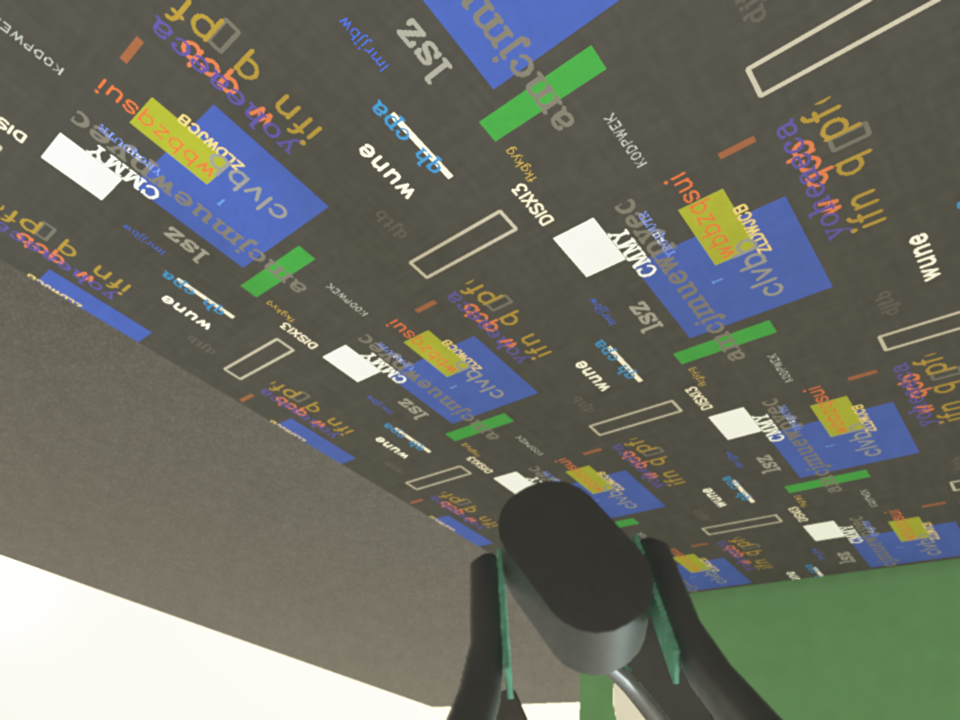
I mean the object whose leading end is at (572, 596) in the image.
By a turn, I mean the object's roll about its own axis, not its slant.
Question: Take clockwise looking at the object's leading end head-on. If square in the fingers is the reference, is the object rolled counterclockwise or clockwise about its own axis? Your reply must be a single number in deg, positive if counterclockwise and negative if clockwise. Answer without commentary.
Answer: -29

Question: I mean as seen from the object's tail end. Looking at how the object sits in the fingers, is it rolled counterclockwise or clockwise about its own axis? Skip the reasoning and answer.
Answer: Counterclockwise

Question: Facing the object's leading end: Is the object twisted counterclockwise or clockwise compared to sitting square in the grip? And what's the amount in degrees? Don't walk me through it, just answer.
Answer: 29° clockwise

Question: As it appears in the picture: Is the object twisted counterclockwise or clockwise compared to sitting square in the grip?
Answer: Counterclockwise
